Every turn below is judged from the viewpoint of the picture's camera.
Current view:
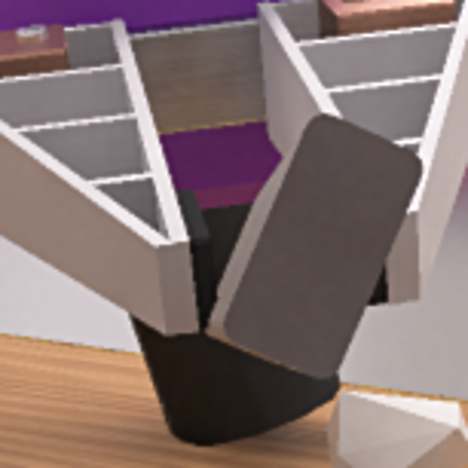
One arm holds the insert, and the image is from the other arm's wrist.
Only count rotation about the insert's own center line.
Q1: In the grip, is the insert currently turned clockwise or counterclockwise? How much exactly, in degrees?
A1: Clockwise, 31°

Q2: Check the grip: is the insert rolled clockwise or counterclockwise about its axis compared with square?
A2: Clockwise
